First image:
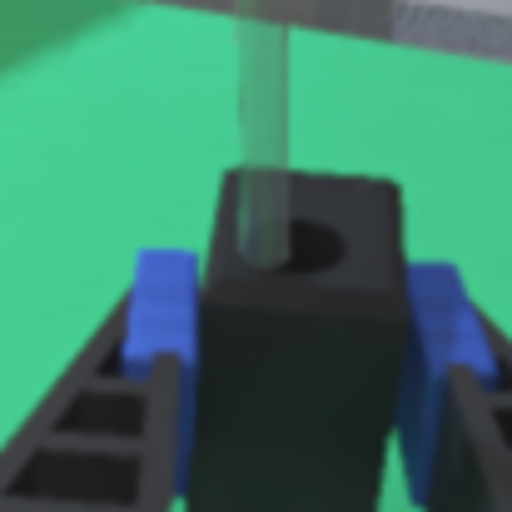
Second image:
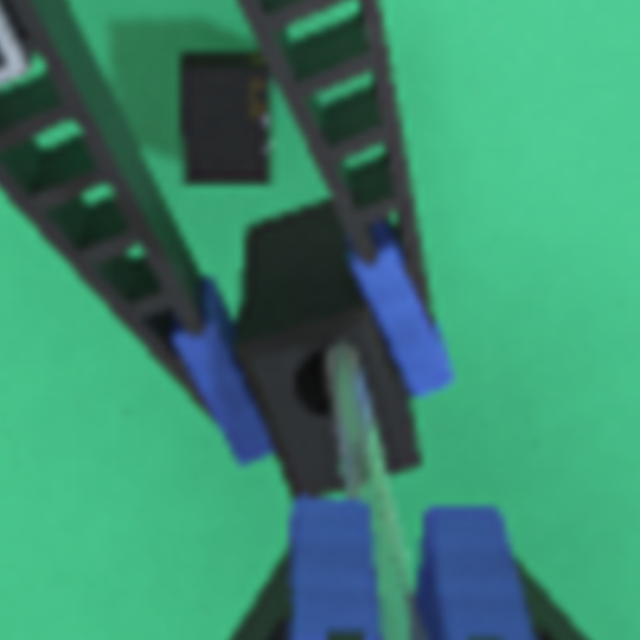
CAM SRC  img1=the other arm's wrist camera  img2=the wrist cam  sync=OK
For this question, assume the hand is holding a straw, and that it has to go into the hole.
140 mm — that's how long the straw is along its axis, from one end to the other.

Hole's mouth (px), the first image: (294,245)
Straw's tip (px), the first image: (265,253)
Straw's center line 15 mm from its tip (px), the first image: (264,143)
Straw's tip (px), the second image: (341,359)
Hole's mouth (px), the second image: (330,383)
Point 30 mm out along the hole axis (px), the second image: (334,459)
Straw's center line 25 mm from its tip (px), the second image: (348,393)
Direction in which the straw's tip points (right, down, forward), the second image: [0.05, -0.06, 1.00]
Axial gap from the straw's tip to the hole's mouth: 0.0010 m
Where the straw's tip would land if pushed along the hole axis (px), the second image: (341,357)
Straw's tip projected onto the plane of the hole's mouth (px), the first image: (264,260)

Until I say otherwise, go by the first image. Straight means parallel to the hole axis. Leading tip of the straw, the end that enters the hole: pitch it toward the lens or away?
Toward the lens

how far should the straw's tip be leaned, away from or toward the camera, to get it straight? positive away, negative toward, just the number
-9°

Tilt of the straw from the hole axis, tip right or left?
Right

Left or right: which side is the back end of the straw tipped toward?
Left

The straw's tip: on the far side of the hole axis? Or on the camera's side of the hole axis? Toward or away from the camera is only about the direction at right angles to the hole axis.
Camera's side

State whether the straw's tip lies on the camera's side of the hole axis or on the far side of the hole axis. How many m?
0.0038 m to the camera's side

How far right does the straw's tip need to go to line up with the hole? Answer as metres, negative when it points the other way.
0.0032

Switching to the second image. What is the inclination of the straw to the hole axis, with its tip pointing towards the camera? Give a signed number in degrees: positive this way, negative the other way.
-10

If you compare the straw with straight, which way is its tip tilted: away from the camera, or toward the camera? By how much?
Away from the camera, 10 degrees

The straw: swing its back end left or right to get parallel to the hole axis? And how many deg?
1° left

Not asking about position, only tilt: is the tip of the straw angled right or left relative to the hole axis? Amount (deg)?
1° left
